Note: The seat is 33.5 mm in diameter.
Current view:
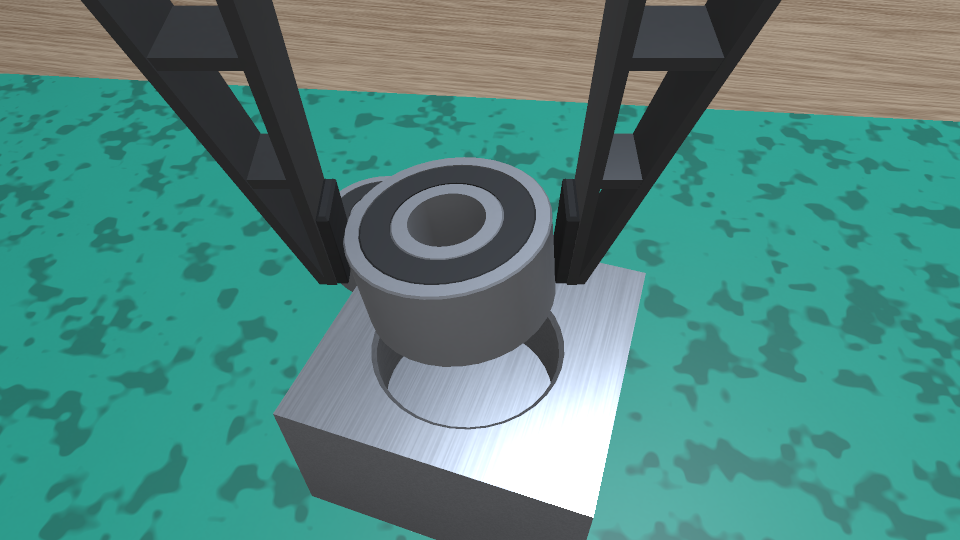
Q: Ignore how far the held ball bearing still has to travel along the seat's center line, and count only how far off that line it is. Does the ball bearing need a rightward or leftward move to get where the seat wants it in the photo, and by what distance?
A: Rightward, 0.8 mm
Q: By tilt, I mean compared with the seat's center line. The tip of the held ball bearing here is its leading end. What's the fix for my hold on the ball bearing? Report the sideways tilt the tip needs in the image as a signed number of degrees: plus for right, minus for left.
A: -6.5°
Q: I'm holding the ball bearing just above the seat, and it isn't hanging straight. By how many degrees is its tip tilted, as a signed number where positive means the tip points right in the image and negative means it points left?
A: 6.5°
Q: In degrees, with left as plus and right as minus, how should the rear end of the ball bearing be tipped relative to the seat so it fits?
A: -6.5°
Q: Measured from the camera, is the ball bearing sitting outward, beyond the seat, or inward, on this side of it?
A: Outward
